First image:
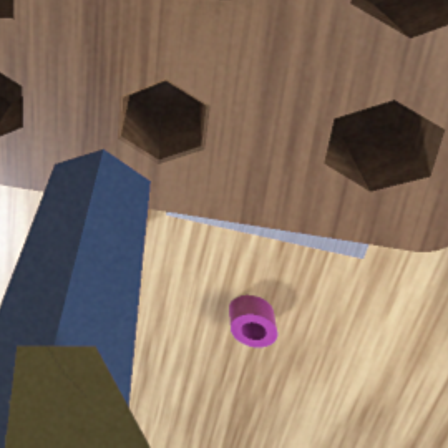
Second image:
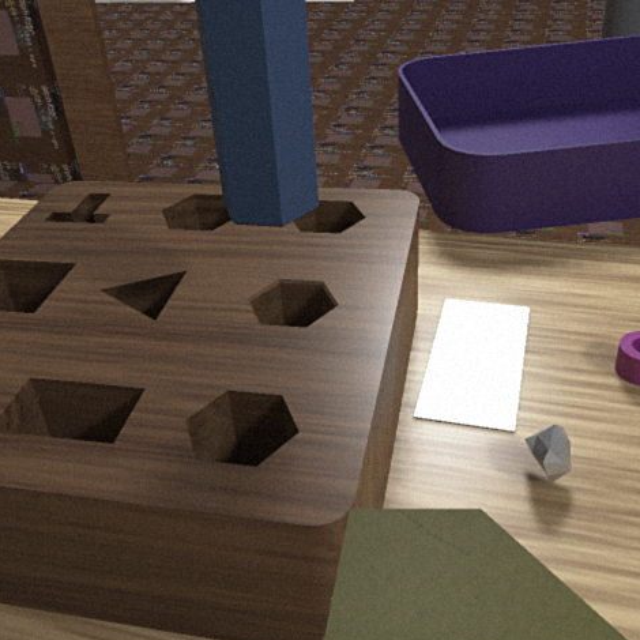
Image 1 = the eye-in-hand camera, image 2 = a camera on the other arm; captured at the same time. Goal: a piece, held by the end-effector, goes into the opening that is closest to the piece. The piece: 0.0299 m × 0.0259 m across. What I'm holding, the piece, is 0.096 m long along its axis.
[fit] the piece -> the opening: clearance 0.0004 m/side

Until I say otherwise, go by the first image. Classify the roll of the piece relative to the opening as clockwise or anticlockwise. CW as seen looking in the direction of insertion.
Clockwise
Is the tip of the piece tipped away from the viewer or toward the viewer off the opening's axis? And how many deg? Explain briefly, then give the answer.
Tip at (99, 192)
30 mm back along its center line: (82, 267)
If it were straight, that would be at (82, 267)
The difference has a component of 0.0 px toward the viewer
At about 3.34 px/mm, that's 0.0 / 3.34 = 0.0 mm
Its back end leans asin(0.0 / 30) = 0° that way
Answer: 0°
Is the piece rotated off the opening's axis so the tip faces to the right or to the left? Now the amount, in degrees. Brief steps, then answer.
Tip at (99, 192)
30 mm back along its center line: (82, 267)
If it were straight, that would be at (82, 267)
The difference has a component of 0.0 px to the right
At about 4.46 px/mm, that's 0.0 / 4.46 = 0.0 mm
Its back end leans asin(0.0 / 30) = 0° that way
Answer: 0°
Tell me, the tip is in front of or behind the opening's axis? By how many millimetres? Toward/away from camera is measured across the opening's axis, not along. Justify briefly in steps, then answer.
The first image: tip at (99, 192), opening at (162, 122)
The second image: tip at (270, 206), opening at (291, 302)
Let g be the gap along the axis, d the offset away from the first image's camera, and s the offset to the right in the first image
s ≈ -14.9 mm
In the first image it looks 21.1 mm out along the axis: 0.47 g + 0.88 d + 0.07 s = 21.1
In the second image it looks 28.9 mm out along the axis: 0.83 g - 0.19 d + 0.52 s = 28.9
Solving: g = 44.5 mm, d = 1.4 mm
Answer: 1.4 mm behind
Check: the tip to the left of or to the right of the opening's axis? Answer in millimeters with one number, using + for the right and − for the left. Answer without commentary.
-14.9
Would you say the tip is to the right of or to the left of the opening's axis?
Left
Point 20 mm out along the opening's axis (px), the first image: (159, 153)
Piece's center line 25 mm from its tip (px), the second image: (262, 126)
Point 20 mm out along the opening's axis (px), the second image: (287, 251)
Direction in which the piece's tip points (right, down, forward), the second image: [0.08, 0.81, 0.58]
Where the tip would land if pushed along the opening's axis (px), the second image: (283, 327)
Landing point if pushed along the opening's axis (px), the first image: (116, 119)
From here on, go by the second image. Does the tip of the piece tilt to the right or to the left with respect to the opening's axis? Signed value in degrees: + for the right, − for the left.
0
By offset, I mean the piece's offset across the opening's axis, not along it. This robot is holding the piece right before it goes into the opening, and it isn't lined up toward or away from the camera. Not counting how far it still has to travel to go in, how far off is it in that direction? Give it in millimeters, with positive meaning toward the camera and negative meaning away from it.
+14.5 mm
